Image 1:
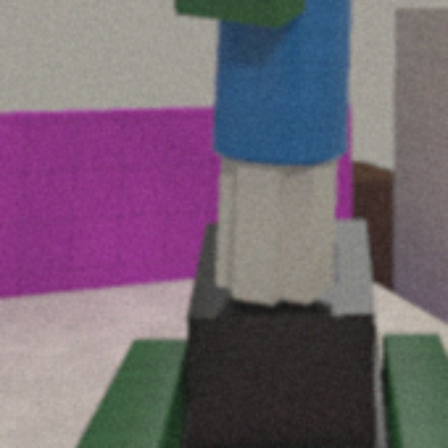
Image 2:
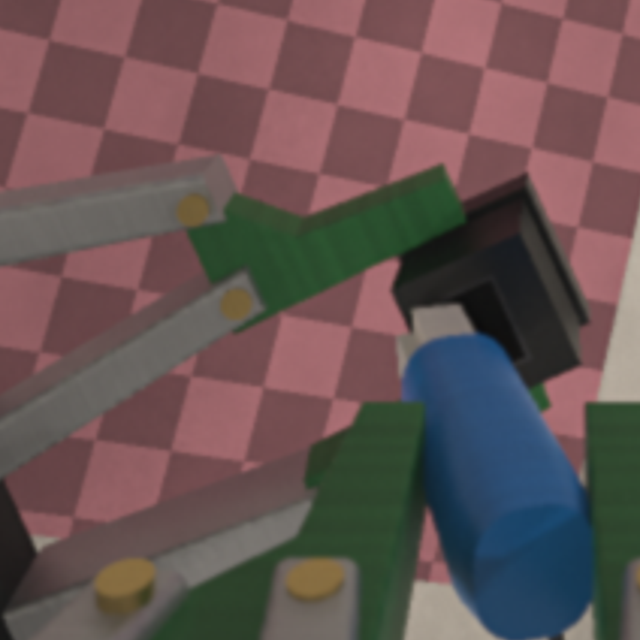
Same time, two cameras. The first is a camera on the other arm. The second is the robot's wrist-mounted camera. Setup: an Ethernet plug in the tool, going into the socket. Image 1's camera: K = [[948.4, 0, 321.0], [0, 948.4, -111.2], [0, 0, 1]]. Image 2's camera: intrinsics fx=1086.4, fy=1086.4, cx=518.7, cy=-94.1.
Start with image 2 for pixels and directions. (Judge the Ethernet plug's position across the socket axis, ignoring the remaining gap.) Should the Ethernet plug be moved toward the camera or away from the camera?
toward the camera

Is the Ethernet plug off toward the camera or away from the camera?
away from the camera

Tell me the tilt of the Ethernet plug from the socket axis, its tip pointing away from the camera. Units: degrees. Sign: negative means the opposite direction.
+6

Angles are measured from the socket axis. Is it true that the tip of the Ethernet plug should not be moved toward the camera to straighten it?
No

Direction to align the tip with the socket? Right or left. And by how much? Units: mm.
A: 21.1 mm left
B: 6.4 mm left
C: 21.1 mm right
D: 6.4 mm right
D

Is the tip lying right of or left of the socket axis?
left

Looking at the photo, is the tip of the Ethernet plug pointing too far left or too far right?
It's pointing too far left.

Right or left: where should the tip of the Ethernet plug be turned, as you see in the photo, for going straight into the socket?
right

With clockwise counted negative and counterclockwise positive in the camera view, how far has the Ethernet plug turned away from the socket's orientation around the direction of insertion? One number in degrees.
-24°

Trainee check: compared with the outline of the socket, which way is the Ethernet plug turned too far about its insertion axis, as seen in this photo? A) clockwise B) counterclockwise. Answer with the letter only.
A

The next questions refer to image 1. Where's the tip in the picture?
[274, 288]

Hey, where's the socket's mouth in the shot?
[283, 264]

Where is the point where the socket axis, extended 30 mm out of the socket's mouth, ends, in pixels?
[277, 27]

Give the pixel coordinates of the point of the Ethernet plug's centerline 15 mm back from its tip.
[279, 153]

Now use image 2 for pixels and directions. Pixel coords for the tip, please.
[436, 347]

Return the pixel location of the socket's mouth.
[485, 328]

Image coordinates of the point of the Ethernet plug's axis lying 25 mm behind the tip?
[470, 425]

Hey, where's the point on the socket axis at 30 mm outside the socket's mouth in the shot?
[472, 438]

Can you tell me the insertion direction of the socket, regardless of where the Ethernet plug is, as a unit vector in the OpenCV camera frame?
[0.02, -0.03, 1.00]

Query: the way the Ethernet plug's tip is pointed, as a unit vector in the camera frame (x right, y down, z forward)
[-0.24, 0.03, 0.97]

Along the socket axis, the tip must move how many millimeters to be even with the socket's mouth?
1.4 mm

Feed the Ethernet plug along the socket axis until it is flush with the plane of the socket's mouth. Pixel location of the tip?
[437, 343]

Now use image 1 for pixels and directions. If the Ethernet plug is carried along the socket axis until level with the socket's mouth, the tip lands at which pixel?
[274, 299]

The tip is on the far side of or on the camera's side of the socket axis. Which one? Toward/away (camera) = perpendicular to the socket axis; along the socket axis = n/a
camera's side

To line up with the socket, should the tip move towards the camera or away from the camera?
away

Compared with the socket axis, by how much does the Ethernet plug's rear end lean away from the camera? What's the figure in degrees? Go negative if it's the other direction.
+15

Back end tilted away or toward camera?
away
